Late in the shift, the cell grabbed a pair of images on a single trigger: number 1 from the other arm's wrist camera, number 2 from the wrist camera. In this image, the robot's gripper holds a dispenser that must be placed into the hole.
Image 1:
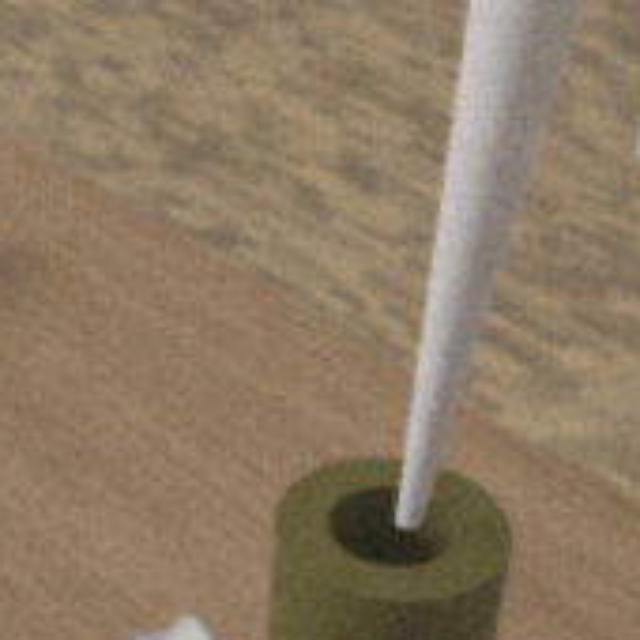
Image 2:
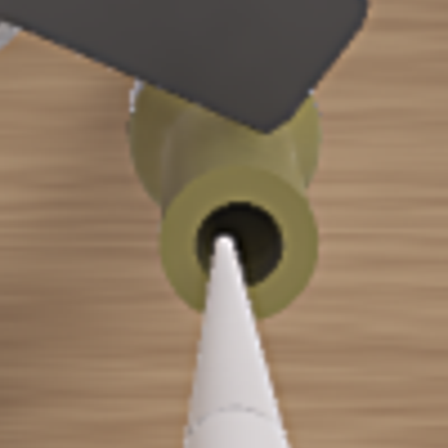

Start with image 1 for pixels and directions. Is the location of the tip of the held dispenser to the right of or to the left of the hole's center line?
right

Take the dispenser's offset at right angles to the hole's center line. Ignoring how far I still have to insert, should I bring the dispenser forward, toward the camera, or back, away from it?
I should bring it back.

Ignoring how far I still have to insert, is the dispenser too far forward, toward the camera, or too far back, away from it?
It's too far forward.

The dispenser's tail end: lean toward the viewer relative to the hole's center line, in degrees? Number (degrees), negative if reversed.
-6

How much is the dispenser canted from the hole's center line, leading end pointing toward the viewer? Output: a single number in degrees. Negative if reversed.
6

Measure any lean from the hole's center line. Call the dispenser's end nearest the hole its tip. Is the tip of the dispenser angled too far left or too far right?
Too far left
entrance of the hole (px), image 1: [392, 525]
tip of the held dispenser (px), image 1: [408, 522]
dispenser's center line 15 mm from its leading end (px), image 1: [456, 308]
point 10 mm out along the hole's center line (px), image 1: [407, 395]
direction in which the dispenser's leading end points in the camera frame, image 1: [-0.08, 0.83, 0.55]
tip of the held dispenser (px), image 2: [223, 245]
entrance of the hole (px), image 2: [239, 245]
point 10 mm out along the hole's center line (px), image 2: [241, 266]
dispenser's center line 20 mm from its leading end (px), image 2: [227, 317]
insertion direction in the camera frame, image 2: [0.00, -0.15, 0.99]
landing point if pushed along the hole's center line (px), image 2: [223, 242]
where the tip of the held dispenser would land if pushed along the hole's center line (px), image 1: [406, 537]

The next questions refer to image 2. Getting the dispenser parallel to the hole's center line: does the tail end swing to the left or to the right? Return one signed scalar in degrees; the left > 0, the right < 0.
0

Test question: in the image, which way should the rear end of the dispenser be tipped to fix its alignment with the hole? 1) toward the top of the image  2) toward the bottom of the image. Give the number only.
1

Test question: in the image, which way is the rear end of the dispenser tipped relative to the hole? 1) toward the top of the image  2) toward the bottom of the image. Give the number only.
2
